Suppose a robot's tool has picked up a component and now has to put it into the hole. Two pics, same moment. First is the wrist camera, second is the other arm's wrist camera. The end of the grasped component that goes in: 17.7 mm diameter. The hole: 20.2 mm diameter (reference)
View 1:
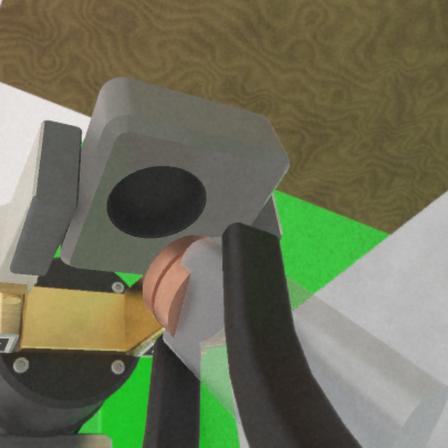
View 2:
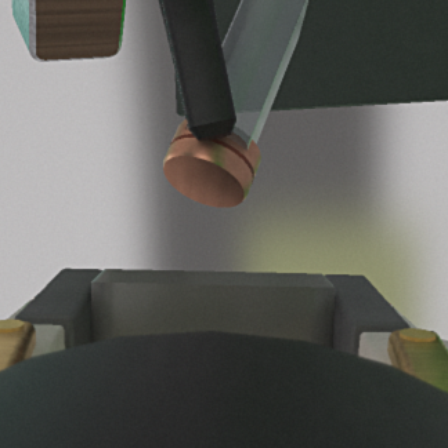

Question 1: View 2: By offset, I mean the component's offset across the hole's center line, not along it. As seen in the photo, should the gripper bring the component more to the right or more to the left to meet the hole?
It should bring it more to the left.
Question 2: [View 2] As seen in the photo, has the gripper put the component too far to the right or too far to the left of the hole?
It has put it too far to the right.
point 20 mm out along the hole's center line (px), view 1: [171, 281]
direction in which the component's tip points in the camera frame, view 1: [-0.61, -0.36, 0.71]
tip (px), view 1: [180, 275]
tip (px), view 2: [203, 182]
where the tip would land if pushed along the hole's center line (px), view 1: [167, 210]
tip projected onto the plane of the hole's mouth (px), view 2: [201, 272]
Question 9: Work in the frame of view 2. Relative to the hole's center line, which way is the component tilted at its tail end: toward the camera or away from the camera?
away
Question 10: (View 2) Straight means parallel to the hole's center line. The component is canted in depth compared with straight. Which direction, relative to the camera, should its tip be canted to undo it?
Away from the camera
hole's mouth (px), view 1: [157, 204]
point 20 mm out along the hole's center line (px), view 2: [189, 170]
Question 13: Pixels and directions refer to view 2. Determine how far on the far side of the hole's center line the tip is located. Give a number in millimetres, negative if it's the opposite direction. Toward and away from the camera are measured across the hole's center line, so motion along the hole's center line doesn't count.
-1.3
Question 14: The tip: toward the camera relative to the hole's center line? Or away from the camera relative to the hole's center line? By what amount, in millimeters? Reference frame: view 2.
toward, 1.3 mm
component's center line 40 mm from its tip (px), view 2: [268, 28]
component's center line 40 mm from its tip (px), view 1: [358, 429]
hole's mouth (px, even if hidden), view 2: [187, 272]
